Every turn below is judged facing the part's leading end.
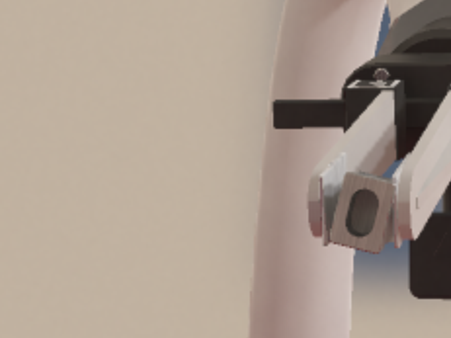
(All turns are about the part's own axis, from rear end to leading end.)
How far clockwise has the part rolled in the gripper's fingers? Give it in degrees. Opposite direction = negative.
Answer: 13
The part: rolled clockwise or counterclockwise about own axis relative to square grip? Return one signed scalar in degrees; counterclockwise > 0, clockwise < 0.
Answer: -13
